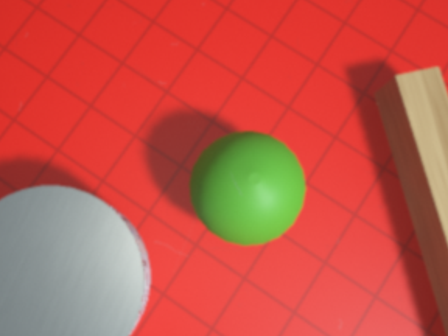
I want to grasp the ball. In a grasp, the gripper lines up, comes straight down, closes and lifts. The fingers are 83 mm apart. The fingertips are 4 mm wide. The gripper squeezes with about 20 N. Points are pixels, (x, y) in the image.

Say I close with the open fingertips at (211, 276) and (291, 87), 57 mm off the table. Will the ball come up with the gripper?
No
